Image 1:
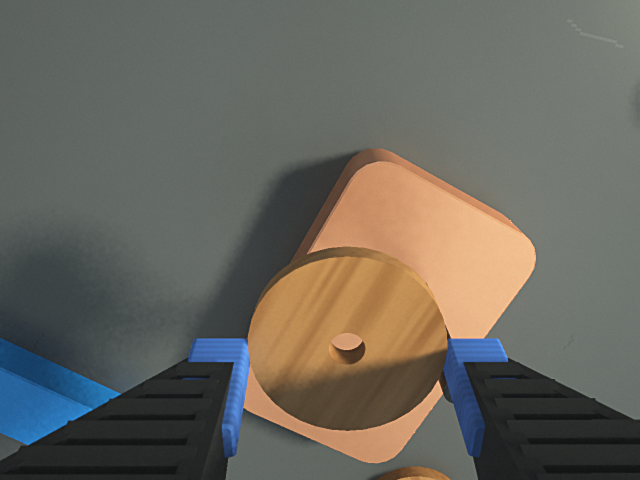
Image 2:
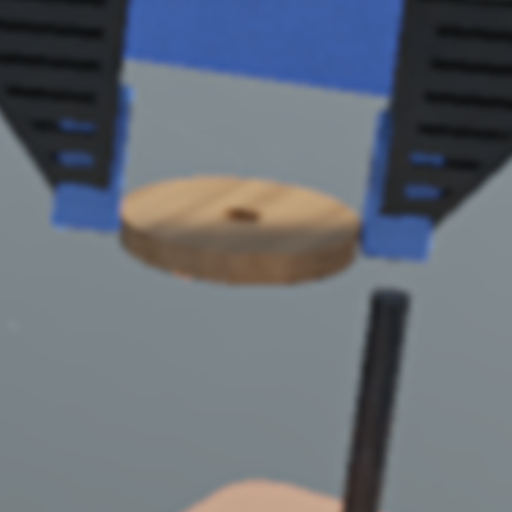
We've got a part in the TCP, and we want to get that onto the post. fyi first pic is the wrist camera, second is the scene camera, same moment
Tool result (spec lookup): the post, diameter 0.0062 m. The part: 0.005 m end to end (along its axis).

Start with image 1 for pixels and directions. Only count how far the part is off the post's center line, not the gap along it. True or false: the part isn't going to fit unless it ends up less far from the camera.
False
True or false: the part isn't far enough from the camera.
True
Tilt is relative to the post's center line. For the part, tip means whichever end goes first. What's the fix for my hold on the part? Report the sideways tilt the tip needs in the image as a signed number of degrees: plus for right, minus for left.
-2°
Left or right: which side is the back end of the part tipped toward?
Left
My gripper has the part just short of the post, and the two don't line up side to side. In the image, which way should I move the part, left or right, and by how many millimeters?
Right, 18.7 mm
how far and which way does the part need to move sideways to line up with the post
18.7 mm right
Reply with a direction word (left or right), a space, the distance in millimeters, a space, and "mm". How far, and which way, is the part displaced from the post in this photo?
left 18.7 mm
